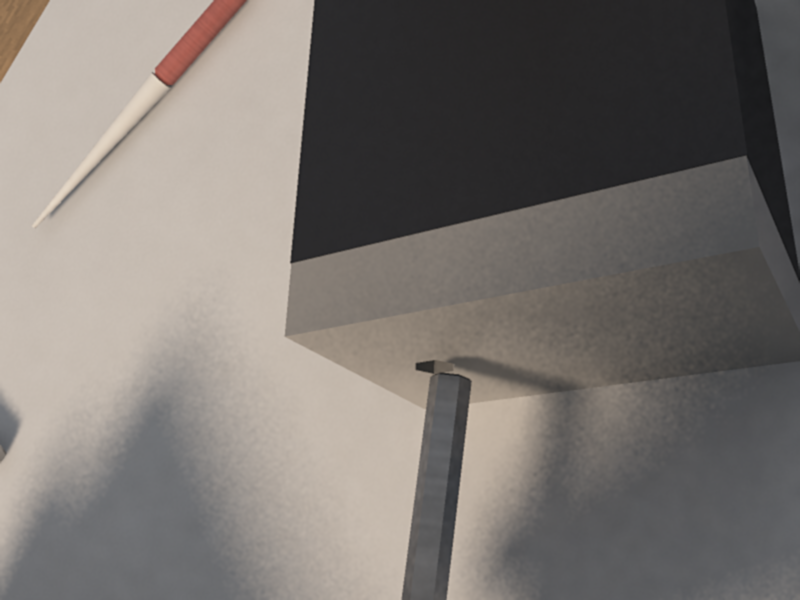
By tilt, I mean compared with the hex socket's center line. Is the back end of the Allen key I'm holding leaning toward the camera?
No.
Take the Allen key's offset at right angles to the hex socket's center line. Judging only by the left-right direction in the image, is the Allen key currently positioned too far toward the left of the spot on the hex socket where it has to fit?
No
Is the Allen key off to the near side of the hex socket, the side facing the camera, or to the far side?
near
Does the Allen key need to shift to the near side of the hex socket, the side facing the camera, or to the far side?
far
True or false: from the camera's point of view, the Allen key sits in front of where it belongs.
True
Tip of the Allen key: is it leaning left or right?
Right.
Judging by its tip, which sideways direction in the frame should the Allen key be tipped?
Left
